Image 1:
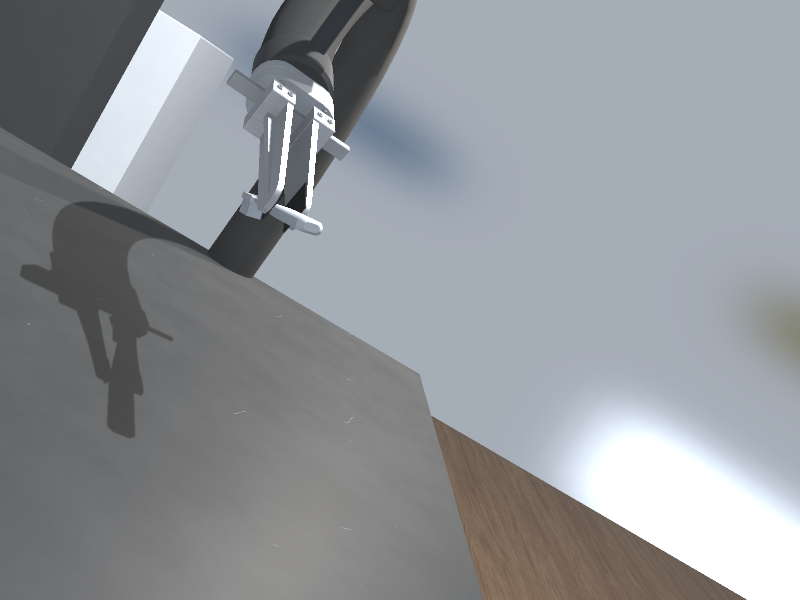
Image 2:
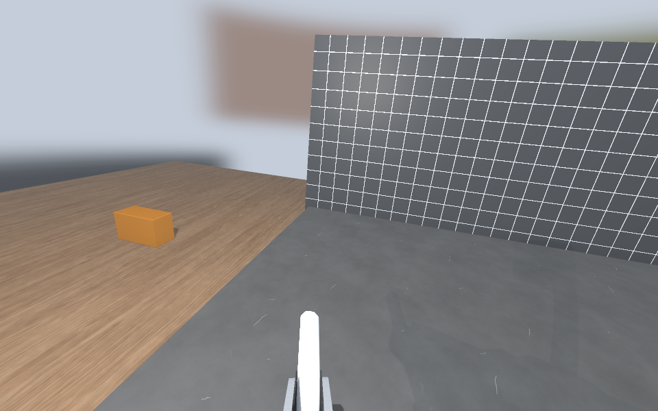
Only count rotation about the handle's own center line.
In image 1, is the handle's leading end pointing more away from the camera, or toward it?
toward
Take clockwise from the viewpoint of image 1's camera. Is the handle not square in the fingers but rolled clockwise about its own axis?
no
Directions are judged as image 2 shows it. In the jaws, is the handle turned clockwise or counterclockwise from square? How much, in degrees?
clockwise, 14 degrees
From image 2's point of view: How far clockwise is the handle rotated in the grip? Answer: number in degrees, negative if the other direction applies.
14
